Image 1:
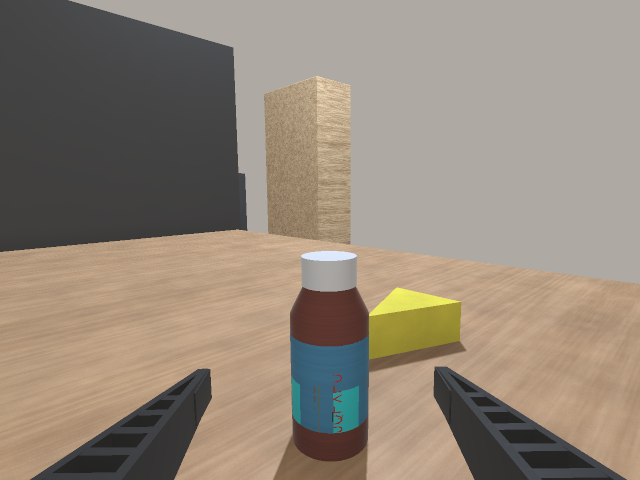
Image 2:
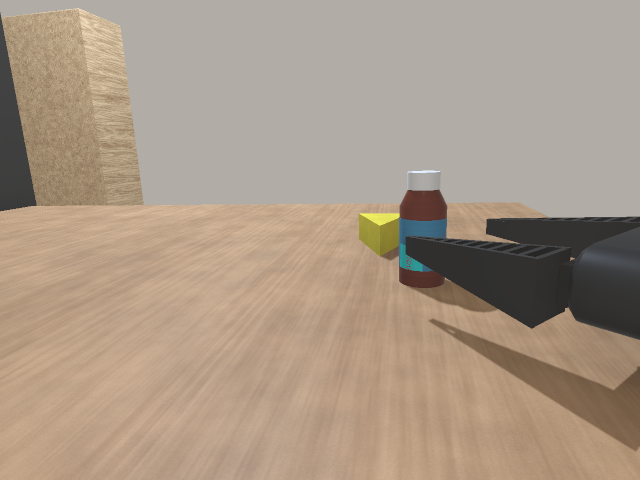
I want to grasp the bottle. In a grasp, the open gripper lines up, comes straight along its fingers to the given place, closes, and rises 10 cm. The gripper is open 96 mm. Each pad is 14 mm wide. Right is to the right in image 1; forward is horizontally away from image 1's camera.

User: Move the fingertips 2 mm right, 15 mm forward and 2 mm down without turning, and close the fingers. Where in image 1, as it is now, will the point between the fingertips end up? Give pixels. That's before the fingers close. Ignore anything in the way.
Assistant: (327, 369)

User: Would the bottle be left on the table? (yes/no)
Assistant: yes
